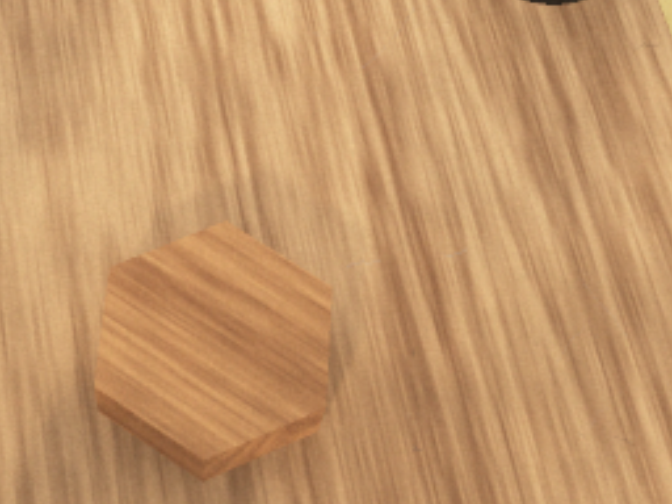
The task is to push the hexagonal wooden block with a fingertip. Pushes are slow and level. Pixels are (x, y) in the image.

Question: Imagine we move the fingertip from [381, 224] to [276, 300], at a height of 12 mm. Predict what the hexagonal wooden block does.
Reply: It slides along with almost no turn.
